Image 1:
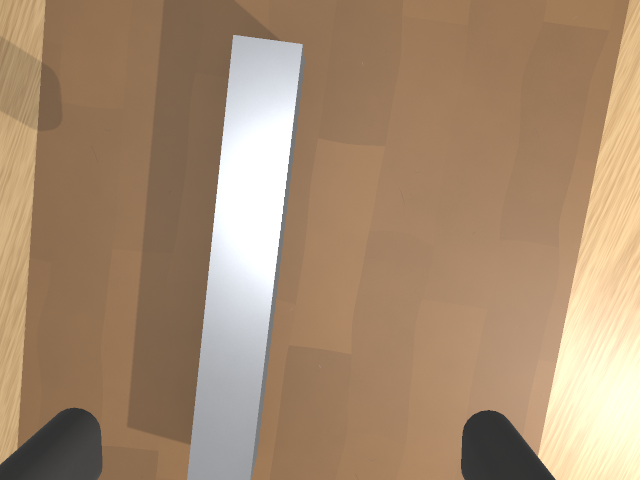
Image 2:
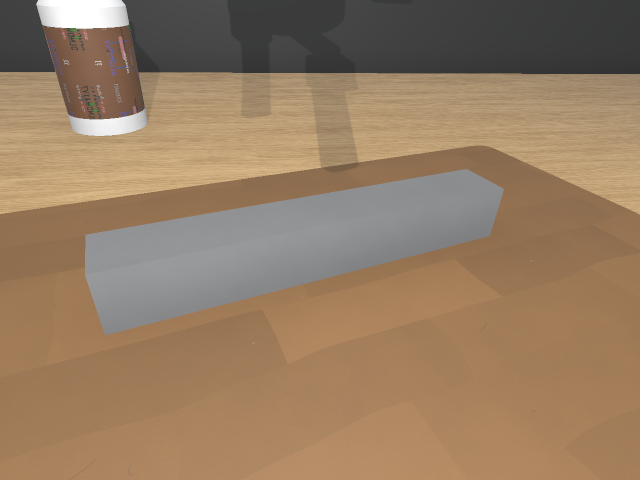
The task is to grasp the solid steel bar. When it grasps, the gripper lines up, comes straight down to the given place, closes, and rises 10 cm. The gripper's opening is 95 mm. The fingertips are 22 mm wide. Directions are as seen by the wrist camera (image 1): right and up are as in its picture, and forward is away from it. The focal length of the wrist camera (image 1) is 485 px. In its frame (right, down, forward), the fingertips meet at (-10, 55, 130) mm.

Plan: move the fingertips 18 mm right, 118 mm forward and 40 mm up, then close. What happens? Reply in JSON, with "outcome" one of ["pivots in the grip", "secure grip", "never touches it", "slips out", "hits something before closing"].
{"outcome": "hits something before closing"}

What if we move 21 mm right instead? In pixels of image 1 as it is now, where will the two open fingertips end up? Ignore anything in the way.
(181, 444) and (536, 446)

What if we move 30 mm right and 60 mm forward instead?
(249, 379) and (491, 380)

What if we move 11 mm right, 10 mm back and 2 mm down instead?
(130, 468) and (515, 470)
